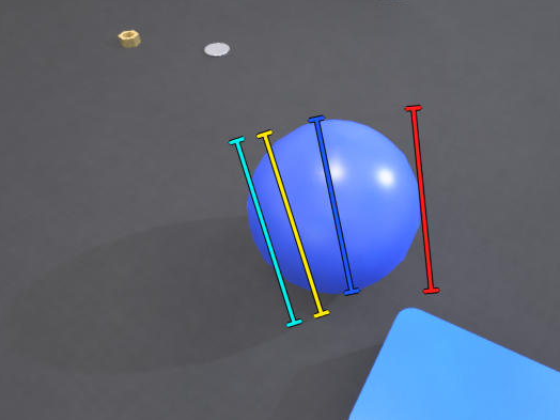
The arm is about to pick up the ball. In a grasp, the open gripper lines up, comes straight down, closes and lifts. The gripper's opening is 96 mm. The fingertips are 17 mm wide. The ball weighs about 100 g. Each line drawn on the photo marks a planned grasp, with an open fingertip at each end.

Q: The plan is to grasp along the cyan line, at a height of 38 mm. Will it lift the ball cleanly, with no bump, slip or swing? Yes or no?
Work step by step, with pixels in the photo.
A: Open fingertips: [236, 140] and [294, 323]
Way in: clear.
The fingers overlap it by 23 mm from their tips.
They meet a corner or a slope.
That's too steep for friction to hold.
Answer: No
